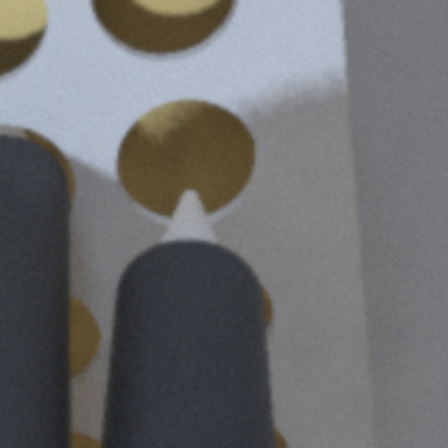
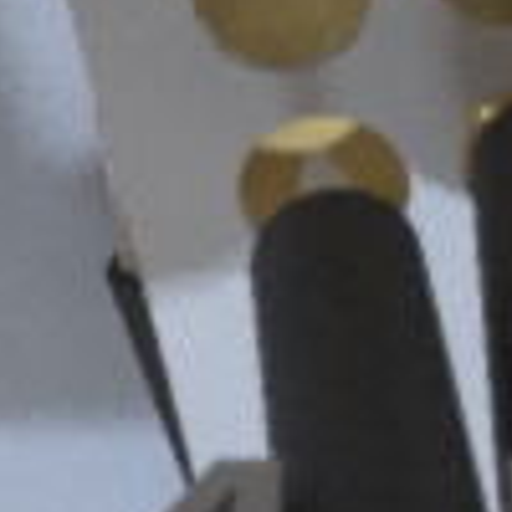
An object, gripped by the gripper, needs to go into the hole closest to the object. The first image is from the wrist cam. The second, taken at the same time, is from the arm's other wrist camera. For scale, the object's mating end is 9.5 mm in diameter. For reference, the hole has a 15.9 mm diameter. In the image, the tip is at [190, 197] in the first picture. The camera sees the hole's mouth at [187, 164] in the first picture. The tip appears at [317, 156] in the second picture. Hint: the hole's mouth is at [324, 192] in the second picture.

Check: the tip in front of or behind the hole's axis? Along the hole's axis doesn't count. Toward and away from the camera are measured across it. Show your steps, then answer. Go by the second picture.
The second picture: tip at [317, 156], hole at [324, 192]
The first picture: tip at [190, 197], hole at [187, 164]
Let g be the gap along the axis, d the offset away from the second picture's camera, and s the offset to the right in the second picture
s ≈ -0.7 mm
In the second picture it looks -3.2 mm out along the axis: 0.51 g + 0.86 d = -3.2
In the first picture it looks 3.7 mm out along the axis: 0.44 g - 0.86 d - 0.25 s = 3.7
Solving: g = 0.3 mm, d = -3.9 mm
So: in front

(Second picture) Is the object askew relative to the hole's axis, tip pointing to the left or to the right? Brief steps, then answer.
Tip at [317, 156]
50 mm back along its center line: [373, 473]
If it were straight, that would be at [306, 511]
The difference has a component of 65.8 px to the right
At about 14.2 px/mm, that's 65.8 / 14.2 = 4.6 mm
Its rear end leans asin(4.6 / 50) = 5° that way, so its tip points to the left
So: left
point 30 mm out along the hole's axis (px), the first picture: [217, 311]
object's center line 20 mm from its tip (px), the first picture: [189, 301]
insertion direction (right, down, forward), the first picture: [0.01, -0.35, 0.93]
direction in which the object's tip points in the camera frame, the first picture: [0.10, -0.41, 0.91]
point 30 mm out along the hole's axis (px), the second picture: [319, 387]
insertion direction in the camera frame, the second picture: [0.00, -0.46, 0.89]
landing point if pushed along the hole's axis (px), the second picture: [317, 155]
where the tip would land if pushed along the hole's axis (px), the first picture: [190, 196]

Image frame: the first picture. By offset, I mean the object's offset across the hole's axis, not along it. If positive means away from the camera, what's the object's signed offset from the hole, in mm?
+4.0 mm

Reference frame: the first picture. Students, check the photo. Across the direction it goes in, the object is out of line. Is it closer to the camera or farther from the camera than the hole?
Farther
